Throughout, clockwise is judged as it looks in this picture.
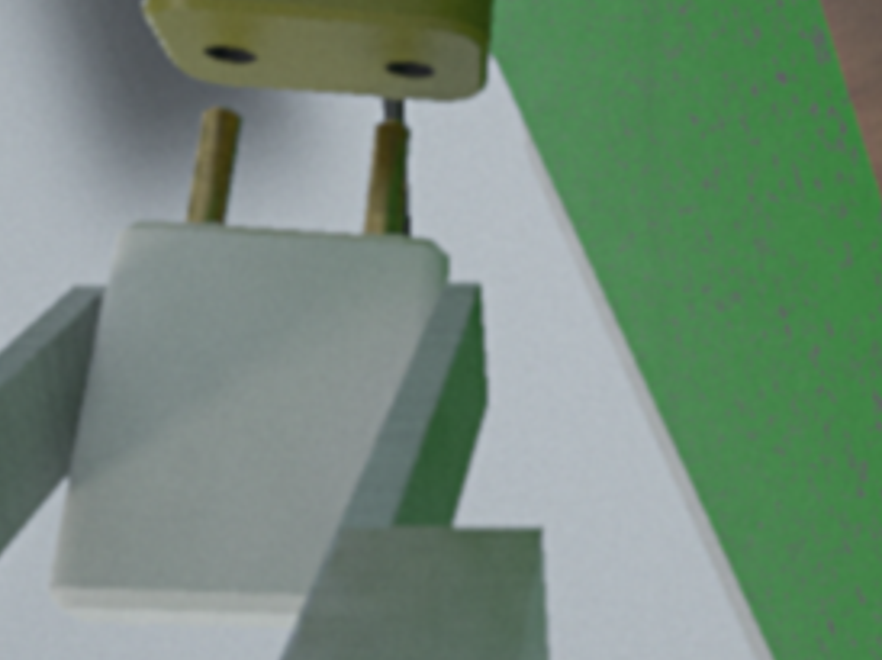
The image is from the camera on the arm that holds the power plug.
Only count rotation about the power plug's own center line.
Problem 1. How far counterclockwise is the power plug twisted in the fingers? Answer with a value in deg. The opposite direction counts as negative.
-9.8
